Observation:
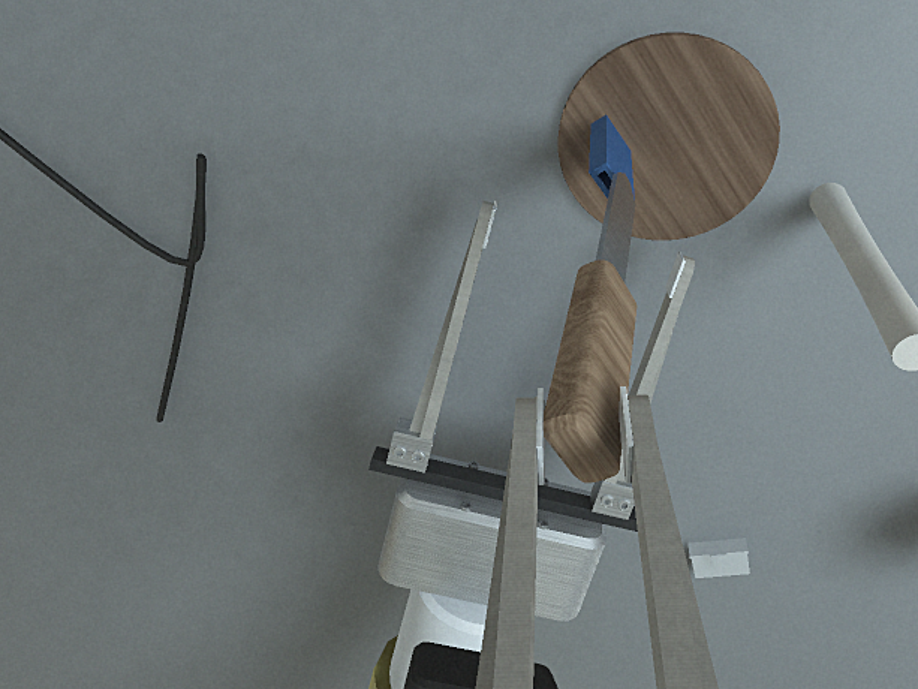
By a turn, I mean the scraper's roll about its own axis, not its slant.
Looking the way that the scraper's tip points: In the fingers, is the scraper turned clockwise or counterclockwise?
counterclockwise
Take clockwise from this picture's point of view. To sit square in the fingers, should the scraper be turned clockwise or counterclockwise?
clockwise
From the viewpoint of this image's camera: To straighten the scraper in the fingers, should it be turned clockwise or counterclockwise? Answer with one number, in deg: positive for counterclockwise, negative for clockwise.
-28.6
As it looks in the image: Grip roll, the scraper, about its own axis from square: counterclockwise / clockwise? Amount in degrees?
counterclockwise, 28.6°
